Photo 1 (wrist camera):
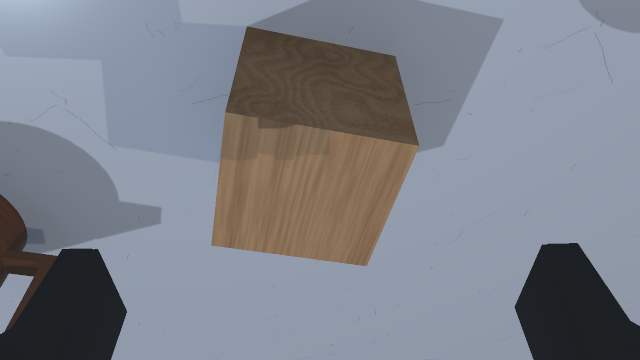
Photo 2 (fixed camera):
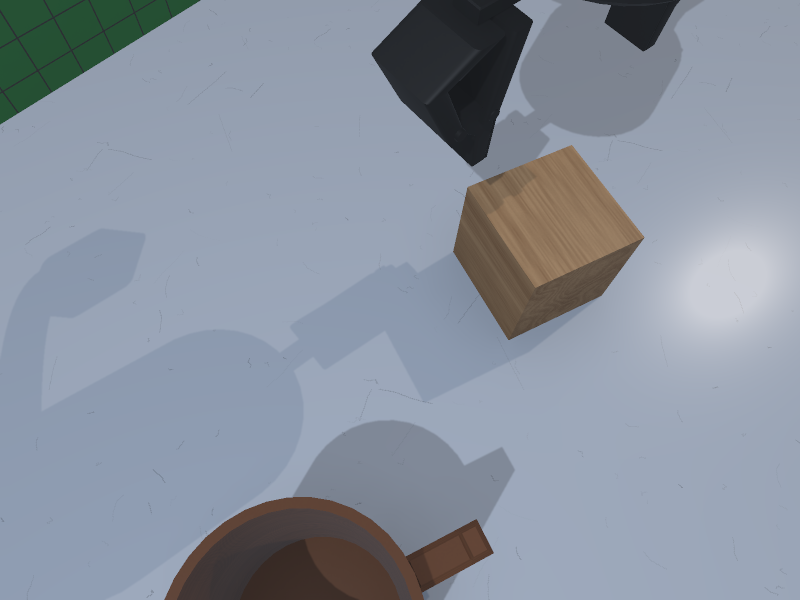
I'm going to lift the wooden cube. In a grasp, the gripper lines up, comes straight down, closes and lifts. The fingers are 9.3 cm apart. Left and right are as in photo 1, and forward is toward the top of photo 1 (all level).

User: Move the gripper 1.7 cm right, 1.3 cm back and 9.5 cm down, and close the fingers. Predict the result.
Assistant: A finger hits the wooden cube on the way in.
